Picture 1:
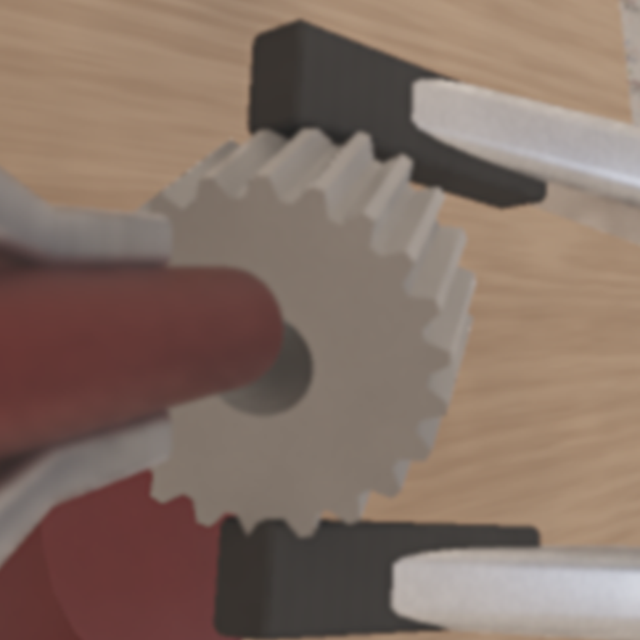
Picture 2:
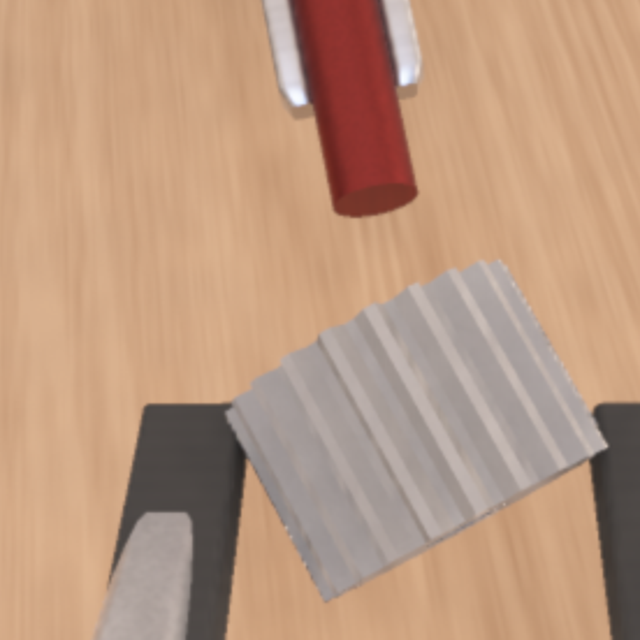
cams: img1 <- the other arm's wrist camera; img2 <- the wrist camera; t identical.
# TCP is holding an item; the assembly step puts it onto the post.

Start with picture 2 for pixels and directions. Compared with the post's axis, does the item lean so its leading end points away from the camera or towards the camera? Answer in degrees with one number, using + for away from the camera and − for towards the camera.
-3
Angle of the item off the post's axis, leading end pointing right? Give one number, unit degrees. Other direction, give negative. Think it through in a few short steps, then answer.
Leading end at (366,343)
20 mm back along its center line: (456,507)
If it were straight, that would be at (402,525)
The difference has a component of 56.7 px right
At about 9.5 px/mm, that's 56.7 / 9.5 = 6.0 mm
Its rear end leans asin(6.0 / 20) = 17° that way, so its leading end points left
Answer: -17
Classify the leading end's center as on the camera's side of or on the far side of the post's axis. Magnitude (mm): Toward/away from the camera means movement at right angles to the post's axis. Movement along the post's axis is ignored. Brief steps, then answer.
Picture 2: leading end at (366,343), post at (375,200)
Picture 1: leading end at (257,364), post at (224,328)
Let g be the gap along the axis, d the offset away from picture 2's camera, and s the offset to the right in picture 2
s ≈ -4.0 mm
In picture 2 it looks 14.7 mm out along the axis: 0.94 g + 0.34 d = 14.7
In picture 1 it looks 2.5 mm out along the axis: 0.33 g - 0.93 d + 0.16 s = 2.5
Solving: g = 14.9 mm, d = 1.9 mm
Answer: Far side, 1.9 mm
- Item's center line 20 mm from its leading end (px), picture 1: (307,291)
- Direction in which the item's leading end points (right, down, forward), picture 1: [-0.11, 0.30, -0.95]
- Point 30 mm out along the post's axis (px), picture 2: (430,470)
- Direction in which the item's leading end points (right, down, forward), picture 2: [-0.47, -0.87, 0.13]
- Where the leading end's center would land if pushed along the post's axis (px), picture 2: (341,214)
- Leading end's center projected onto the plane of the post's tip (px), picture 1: (197,379)
